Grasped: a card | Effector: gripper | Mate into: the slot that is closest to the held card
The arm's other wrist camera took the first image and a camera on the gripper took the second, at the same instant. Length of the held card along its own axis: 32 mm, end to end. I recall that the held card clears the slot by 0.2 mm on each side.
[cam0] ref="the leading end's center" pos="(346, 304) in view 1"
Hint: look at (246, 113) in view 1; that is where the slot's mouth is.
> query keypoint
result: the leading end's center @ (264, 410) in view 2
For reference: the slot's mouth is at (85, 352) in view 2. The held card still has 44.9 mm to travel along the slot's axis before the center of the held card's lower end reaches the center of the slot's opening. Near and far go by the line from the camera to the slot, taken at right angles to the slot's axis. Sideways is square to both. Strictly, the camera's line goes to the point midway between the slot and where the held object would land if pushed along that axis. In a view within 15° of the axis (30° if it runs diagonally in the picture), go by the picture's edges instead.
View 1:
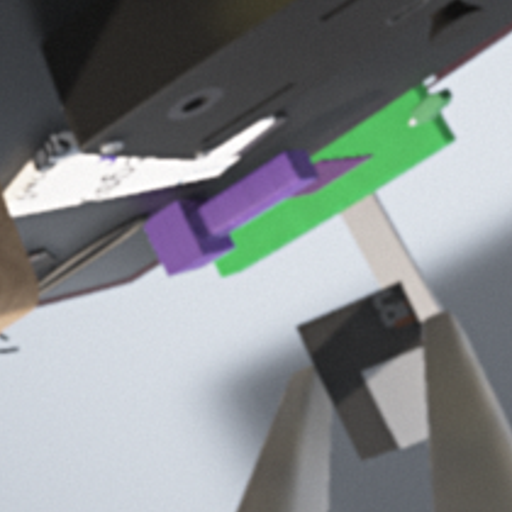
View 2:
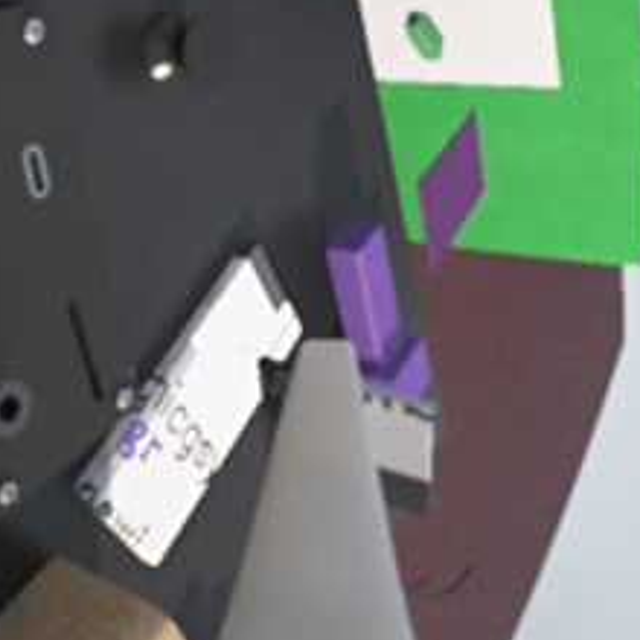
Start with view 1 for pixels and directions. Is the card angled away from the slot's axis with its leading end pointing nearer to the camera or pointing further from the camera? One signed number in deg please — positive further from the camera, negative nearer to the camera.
-2
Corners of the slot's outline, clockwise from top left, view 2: (66, 305), (75, 299), (104, 396), (96, 402)
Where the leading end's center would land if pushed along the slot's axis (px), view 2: (86, 353)
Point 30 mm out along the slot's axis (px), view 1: (312, 239)
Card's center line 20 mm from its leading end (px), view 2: (366, 444)
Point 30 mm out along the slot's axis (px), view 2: (197, 390)
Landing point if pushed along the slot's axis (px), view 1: (246, 114)

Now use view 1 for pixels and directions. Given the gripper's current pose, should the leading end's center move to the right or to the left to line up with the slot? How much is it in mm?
0 mm

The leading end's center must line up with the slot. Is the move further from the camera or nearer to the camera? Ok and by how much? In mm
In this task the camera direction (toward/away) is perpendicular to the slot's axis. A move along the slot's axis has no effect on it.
0 mm

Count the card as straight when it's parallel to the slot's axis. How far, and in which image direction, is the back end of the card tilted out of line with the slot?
4° to the left

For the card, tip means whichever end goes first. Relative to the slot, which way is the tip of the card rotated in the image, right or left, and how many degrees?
Right, 4 degrees
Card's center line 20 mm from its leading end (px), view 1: (389, 391)
